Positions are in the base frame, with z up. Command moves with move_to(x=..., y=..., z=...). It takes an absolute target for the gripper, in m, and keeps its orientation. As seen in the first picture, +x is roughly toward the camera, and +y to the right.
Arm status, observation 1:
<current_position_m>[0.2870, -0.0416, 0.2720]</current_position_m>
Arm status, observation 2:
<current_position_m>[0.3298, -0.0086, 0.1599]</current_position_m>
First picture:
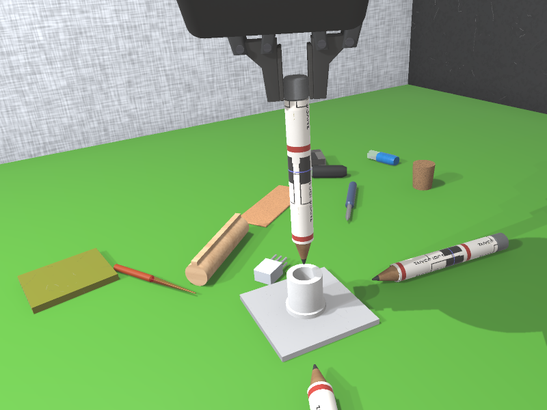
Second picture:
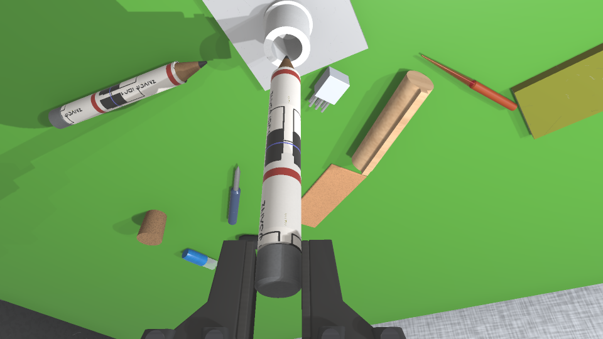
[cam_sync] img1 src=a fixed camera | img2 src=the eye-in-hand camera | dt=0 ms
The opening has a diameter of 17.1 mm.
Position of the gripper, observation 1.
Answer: [0.2870, -0.0416, 0.2720]

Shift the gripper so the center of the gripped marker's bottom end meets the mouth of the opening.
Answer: move_to(x=0.3296, y=-0.0086, z=0.1514)

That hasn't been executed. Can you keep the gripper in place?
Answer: move_to(x=0.3298, y=-0.0086, z=0.1599)
